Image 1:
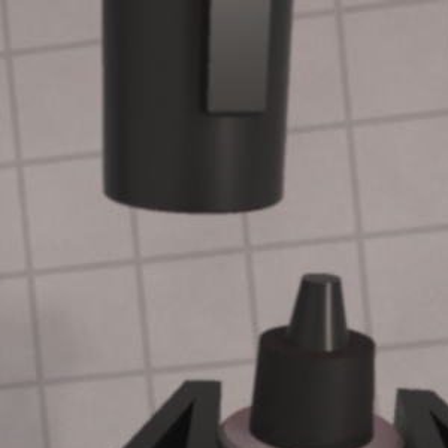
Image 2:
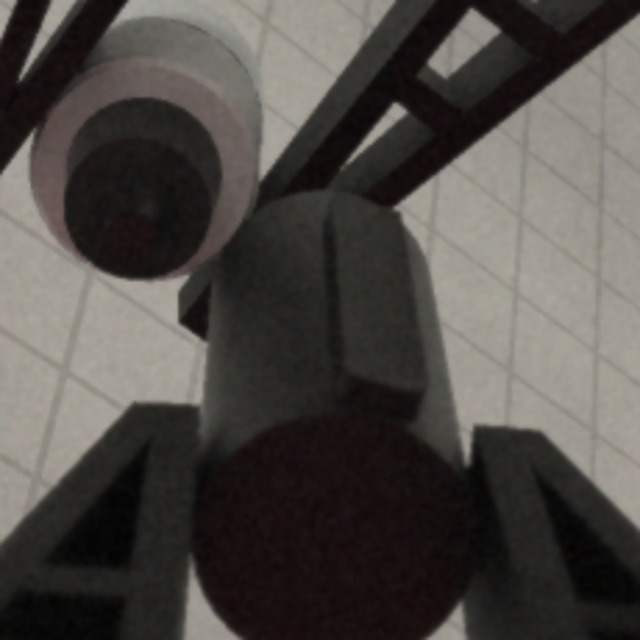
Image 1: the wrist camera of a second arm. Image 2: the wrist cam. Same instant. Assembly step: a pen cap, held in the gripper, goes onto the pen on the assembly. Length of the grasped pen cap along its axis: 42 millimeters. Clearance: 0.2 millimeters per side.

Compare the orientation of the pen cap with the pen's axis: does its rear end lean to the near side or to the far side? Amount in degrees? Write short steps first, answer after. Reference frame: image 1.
Leading end at (193, 196)
10 mm back along its center line: (195, 84)
If it were straight, that would be at (195, 84)
The difference has a component of 0.0 px to the near side
At about 1.29 px/mm, that's 0.0 / 1.29 = 0.0 mm
Its rear end leans asin(0.0 / 10) = 0° that way
So: 0°
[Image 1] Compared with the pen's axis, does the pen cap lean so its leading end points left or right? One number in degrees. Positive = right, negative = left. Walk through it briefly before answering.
Leading end at (193, 196)
10 mm back along its center line: (195, 84)
If it were straight, that would be at (195, 84)
The difference has a component of 0.0 px left
At about 11.12 px/mm, that's 0.0 / 11.12 = 0.0 mm
Its rear end leans asin(0.0 / 10) = 0° that way
So: 0
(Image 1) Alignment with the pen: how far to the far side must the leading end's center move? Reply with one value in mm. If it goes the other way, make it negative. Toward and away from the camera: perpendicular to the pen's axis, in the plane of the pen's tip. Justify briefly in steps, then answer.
Image 1: leading end at (193, 196), pen at (321, 277)
Image 2: leading end at (321, 296), pen at (132, 235)
Let g be the gap along the axis, d the offset away from image 1's camera, and s the offset to the right in image 1
s ≈ -12.9 mm
In image 1 it looks 6.8 mm out along the axis: 0.97 g + 0.25 d + 0.01 s = 6.8
In image 2 it looks 1.6 mm out along the axis: 0.32 g + 0.85 d - 0.41 s = 1.6
Solving: g = 9.1 mm, d = -7.8 mm
So: 7.8
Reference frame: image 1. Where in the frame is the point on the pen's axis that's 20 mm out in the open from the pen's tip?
(335, 73)
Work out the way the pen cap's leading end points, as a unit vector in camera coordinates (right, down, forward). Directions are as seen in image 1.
[-0.04, 0.92, 0.39]
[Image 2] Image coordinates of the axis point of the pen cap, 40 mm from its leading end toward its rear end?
(333, 527)
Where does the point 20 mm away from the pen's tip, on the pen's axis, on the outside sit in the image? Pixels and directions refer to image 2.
(114, 325)
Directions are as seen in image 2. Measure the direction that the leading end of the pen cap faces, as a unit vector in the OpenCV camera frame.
[0.01, -0.44, 0.90]
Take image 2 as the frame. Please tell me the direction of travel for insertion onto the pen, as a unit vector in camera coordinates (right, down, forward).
[0.01, -0.44, 0.90]
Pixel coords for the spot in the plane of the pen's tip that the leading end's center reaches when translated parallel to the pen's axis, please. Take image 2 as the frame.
(319, 256)
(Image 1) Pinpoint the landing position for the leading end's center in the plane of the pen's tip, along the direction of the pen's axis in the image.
(191, 292)
